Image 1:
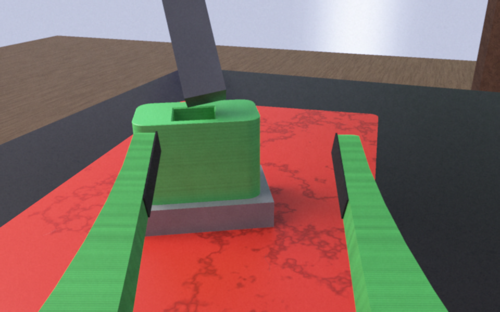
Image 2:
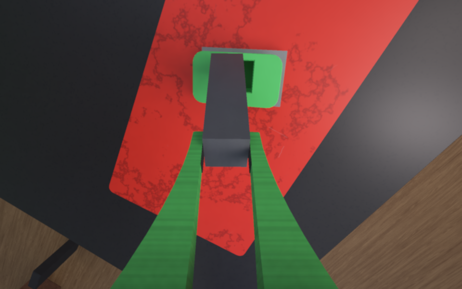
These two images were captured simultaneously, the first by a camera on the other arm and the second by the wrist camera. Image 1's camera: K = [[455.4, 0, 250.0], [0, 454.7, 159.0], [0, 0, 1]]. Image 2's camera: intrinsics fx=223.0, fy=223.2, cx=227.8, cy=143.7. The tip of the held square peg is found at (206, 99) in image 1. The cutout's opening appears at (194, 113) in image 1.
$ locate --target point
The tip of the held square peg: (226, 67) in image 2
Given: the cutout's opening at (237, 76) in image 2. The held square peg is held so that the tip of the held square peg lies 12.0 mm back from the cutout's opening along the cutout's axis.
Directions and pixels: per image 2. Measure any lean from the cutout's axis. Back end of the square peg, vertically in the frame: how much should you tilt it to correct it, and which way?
30°, up
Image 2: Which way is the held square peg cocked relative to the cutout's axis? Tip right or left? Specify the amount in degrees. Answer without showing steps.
8° left
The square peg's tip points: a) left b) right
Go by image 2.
a
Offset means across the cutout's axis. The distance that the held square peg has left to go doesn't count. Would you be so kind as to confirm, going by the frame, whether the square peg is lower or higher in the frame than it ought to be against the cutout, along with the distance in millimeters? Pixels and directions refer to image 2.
Higher, 7.7 mm
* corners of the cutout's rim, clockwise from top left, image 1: (173, 107), (214, 105), (216, 118), (172, 120)
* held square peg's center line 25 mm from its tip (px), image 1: (198, 64)
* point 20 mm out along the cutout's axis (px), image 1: (192, 85)
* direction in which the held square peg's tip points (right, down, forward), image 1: [0.23, 0.97, -0.08]
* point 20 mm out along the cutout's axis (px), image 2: (234, 76)
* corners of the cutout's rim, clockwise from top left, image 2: (223, 59), (253, 60), (251, 92), (221, 90)
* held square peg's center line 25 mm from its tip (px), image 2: (226, 83)
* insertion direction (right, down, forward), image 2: [0.16, -0.32, 0.93]
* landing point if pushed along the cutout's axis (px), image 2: (228, 67)
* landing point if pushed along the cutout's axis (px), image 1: (207, 115)
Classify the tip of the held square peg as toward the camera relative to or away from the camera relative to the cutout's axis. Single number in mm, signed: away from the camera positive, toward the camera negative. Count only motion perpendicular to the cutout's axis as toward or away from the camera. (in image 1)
-7.1
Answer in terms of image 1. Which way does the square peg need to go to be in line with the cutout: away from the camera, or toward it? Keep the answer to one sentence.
It needs to go away from the camera.
